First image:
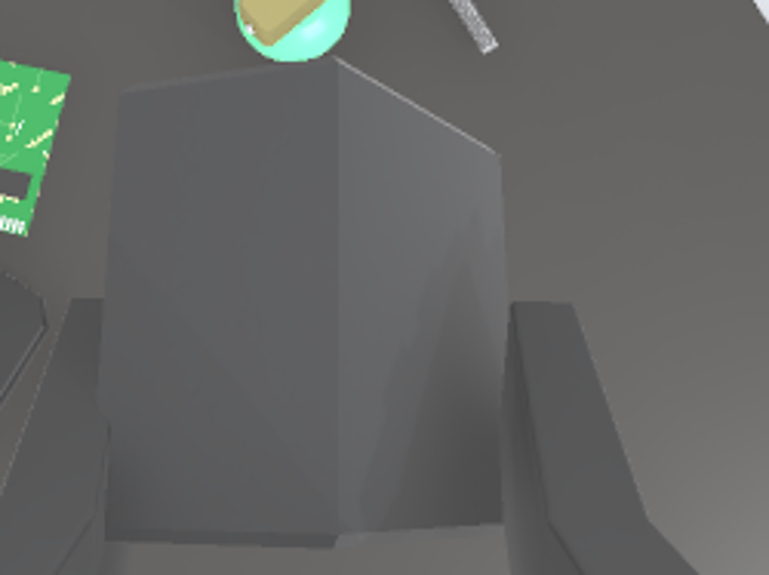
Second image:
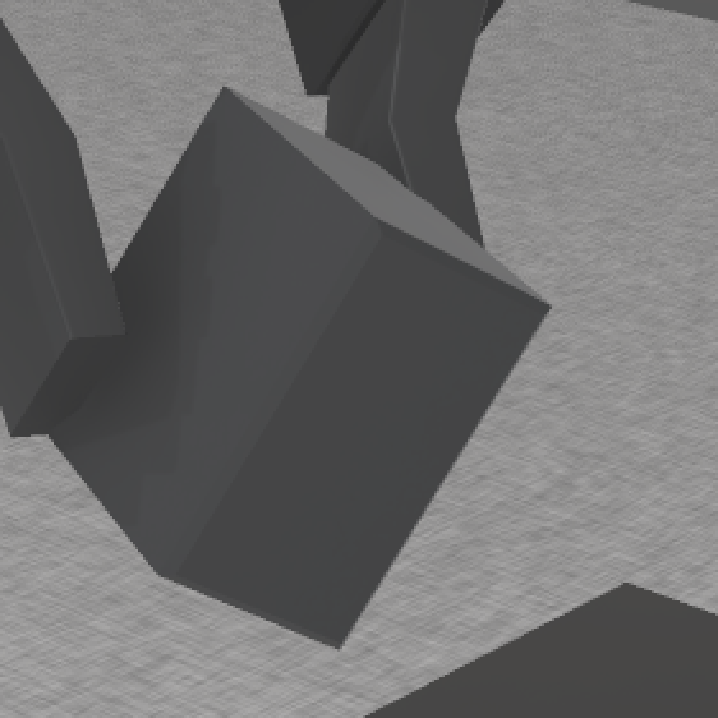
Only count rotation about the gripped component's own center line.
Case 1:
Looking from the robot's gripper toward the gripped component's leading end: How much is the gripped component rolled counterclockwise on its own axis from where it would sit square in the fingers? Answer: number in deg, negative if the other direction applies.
27
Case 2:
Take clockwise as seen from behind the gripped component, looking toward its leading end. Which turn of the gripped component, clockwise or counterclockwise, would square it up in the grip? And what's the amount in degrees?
Clockwise, 27 degrees
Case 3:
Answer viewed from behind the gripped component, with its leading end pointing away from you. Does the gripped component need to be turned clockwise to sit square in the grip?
Yes
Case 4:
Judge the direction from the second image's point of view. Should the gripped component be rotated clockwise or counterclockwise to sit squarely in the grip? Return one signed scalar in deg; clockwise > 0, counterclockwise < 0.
-27
